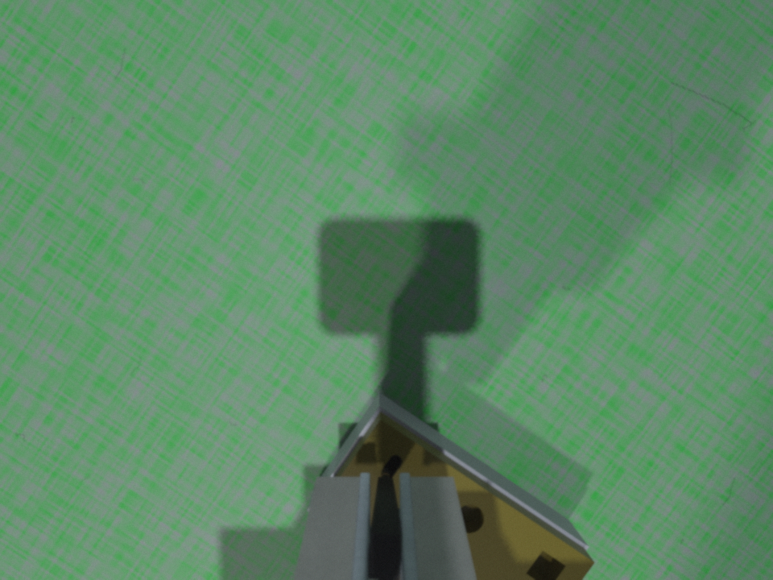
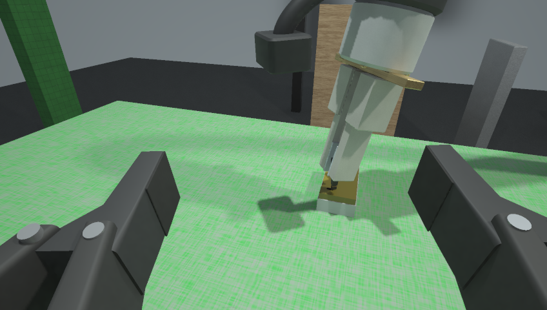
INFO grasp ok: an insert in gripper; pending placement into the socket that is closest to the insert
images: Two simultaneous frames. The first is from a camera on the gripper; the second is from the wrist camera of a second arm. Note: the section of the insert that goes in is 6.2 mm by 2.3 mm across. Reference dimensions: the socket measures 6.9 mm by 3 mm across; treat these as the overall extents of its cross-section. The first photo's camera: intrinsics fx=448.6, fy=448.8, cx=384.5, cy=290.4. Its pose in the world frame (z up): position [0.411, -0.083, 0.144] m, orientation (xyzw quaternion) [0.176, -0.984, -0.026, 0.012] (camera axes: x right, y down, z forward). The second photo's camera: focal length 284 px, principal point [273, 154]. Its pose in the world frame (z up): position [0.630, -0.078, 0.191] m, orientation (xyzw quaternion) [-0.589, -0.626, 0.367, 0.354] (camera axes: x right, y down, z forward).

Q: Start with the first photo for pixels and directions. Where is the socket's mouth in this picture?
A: [391, 467]

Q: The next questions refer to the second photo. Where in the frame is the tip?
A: [333, 189]

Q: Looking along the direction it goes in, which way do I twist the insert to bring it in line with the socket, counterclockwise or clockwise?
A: Twist it 29° clockwise.

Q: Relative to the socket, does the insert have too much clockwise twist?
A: No.

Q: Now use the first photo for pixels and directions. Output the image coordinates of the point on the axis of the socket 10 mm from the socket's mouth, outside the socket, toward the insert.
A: [392, 484]

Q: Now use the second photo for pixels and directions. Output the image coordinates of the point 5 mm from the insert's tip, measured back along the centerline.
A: [334, 185]

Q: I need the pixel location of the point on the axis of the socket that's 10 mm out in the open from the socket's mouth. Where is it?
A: [331, 180]

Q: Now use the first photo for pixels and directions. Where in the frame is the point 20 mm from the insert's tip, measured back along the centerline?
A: [384, 515]

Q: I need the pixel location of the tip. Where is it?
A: [384, 478]

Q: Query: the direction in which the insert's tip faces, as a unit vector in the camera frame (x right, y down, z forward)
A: [0.00, -0.02, 1.00]

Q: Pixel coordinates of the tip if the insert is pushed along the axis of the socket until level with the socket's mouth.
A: [384, 477]

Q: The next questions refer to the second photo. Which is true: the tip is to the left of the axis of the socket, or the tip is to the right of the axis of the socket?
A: right

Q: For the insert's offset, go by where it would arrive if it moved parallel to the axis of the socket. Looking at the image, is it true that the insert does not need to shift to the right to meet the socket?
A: Yes

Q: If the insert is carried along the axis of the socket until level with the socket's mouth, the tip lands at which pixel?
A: [333, 189]

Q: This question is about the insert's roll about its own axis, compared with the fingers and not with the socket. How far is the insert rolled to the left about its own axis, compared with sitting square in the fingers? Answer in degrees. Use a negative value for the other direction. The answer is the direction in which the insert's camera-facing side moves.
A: 5

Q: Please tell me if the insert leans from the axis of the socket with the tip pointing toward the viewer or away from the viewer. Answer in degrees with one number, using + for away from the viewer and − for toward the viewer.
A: 2

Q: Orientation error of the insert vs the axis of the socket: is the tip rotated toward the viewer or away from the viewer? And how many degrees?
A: away, 2°

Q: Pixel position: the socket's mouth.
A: [330, 188]

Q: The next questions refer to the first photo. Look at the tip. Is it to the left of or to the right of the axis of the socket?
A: left

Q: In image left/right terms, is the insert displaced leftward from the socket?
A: Yes
